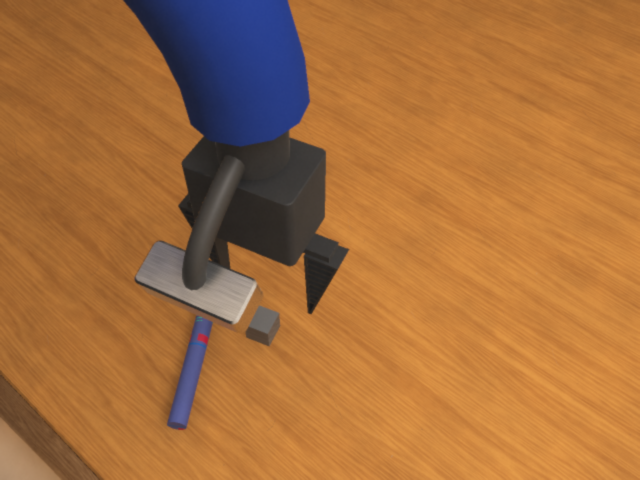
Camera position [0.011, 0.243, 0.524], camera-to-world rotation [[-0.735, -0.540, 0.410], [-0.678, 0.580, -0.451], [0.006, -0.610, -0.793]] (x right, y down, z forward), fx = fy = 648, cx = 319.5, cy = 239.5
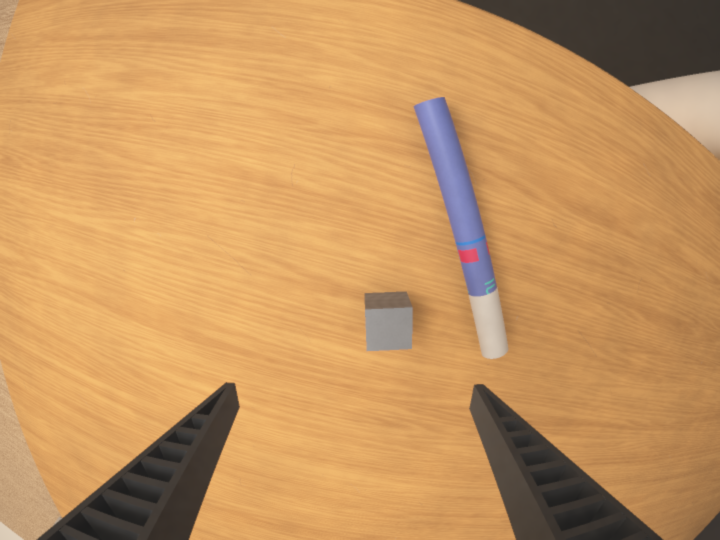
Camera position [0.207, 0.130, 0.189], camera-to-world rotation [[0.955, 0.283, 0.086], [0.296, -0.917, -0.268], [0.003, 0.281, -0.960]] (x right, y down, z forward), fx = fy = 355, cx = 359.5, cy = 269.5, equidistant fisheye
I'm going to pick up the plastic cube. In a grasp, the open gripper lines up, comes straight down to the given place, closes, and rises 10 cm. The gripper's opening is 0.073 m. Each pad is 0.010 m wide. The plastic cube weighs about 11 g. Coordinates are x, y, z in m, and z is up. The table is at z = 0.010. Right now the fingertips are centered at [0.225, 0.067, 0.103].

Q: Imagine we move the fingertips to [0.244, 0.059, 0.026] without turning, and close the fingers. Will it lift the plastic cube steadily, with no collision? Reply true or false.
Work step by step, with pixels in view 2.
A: Open fingertips: [315, 328] and [456, 328]
Their height above the table: 0.016 m
Way in: clear.
The fingers overlap it by 0.007 m from their tips.
Width at the pads: 0.022 m
Once gripped, the pads press on it head-on.
Weight: about 11 g
Center of mass: [387, 320], 0.003 m horizontally from the middle of where it's gripped
The pads can hold that.
Answer: true

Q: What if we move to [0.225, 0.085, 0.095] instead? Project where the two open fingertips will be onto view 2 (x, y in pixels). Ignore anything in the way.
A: [252, 335] and [489, 335]

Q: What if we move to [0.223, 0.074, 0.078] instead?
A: [253, 338] and [454, 339]
